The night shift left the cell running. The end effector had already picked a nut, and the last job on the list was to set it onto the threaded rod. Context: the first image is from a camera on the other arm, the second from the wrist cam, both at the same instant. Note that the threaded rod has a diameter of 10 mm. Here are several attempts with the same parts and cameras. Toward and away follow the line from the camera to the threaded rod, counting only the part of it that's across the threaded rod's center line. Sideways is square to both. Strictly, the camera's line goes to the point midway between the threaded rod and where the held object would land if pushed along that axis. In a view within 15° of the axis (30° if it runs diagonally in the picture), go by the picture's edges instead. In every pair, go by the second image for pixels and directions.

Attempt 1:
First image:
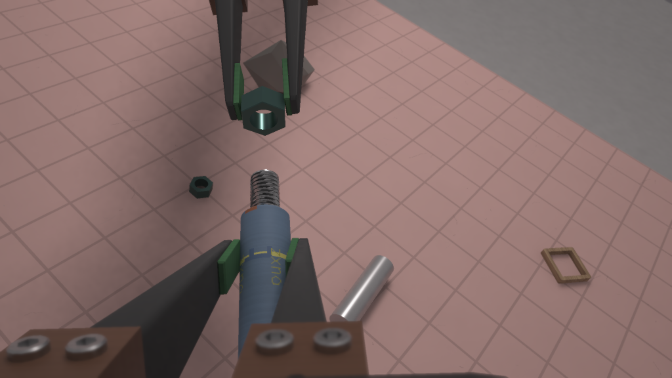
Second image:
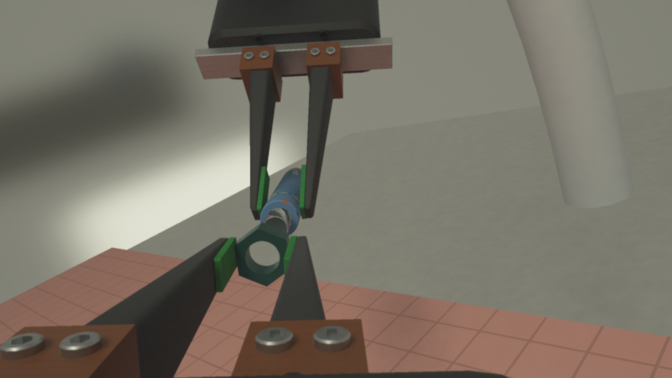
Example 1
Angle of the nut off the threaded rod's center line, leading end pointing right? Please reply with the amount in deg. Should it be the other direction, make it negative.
0.0

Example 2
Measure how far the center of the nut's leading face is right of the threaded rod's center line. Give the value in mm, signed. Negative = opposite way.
0

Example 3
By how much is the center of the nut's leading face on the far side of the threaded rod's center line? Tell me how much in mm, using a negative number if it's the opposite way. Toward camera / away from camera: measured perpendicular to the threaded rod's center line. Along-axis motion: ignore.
0

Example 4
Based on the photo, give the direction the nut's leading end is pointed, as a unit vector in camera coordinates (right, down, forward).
[-0.01, -0.17, 0.99]

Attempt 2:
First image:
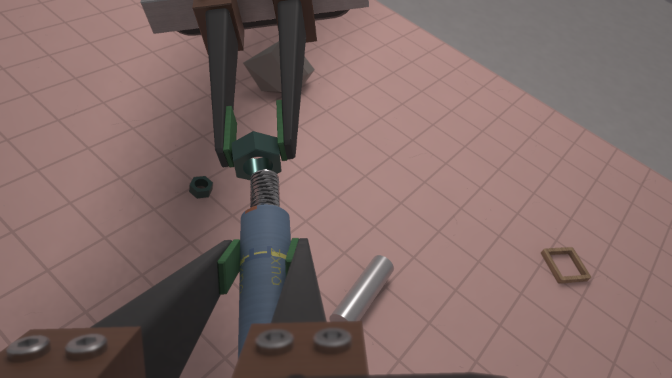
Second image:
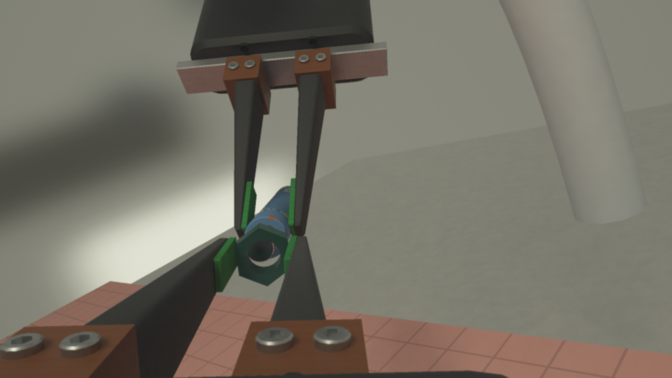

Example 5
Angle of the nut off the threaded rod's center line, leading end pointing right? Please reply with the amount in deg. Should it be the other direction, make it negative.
-4.9

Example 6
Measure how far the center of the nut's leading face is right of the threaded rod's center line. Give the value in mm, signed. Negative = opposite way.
2

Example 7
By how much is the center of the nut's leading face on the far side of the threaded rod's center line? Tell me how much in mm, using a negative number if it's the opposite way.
-1

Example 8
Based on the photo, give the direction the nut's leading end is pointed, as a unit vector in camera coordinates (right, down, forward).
[-0.10, -0.12, 0.99]
